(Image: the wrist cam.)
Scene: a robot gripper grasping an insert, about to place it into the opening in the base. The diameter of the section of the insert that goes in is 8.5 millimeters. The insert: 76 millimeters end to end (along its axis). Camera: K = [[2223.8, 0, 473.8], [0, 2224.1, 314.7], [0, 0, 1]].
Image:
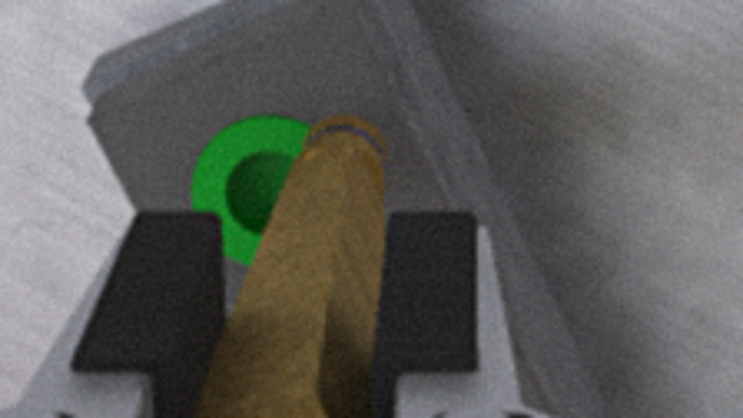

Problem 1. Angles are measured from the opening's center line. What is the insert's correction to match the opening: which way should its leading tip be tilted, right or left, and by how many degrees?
Left, 4.4 degrees

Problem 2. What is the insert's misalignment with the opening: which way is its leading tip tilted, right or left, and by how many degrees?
Right, 4.4 degrees

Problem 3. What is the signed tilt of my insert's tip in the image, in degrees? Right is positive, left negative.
4.4°

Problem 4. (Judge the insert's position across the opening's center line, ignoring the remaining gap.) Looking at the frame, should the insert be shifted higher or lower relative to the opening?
Lower

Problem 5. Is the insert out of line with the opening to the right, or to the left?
right

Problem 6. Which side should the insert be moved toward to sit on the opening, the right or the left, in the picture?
left

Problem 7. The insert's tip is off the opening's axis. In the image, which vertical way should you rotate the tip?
Down
